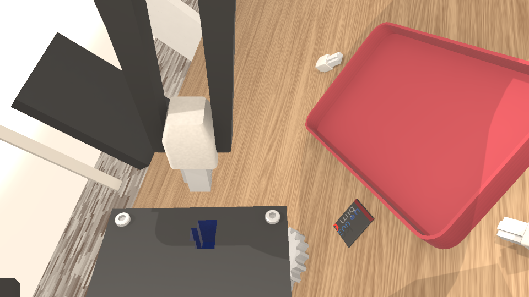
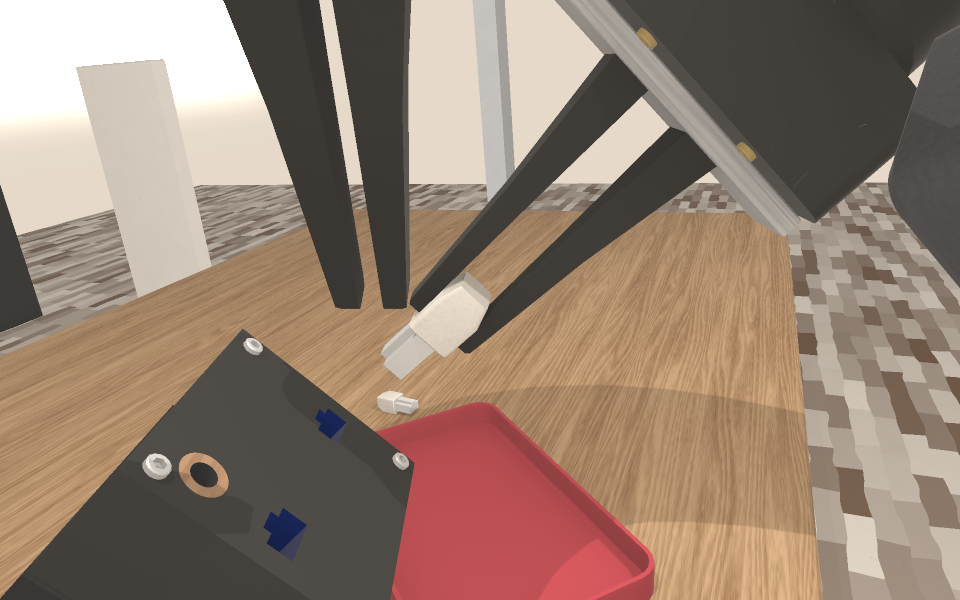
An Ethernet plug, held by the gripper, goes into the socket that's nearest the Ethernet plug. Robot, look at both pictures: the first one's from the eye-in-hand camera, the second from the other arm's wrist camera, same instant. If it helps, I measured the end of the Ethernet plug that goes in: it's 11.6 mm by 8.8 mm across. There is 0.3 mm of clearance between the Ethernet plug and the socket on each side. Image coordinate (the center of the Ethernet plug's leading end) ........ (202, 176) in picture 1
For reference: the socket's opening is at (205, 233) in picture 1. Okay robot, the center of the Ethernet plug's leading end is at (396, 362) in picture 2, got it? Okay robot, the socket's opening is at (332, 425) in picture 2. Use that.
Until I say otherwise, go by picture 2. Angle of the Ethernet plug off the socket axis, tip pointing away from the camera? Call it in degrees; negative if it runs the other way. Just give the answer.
+9
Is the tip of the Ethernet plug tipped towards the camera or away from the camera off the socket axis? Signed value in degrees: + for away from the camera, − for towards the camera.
+9
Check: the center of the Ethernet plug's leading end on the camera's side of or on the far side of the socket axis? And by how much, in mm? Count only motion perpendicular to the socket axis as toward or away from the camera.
far side, 5.4 mm
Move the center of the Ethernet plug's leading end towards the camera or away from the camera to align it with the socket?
towards
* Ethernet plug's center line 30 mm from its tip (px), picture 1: (188, 119)
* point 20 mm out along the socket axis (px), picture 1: (198, 200)
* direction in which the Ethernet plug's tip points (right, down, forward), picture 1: [0.00, 0.57, 0.82]
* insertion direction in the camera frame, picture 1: [0.02, 0.70, 0.71]
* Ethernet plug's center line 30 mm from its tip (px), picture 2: (467, 298)
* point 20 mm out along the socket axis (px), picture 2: (377, 380)
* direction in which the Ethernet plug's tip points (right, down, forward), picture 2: [-0.69, 0.60, 0.41]
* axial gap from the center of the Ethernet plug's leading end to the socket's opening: 25.8 mm
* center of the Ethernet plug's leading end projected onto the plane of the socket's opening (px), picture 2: (340, 419)
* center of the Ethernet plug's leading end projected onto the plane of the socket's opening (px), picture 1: (210, 221)
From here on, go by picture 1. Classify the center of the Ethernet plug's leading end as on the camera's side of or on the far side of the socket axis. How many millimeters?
far side, 4.8 mm
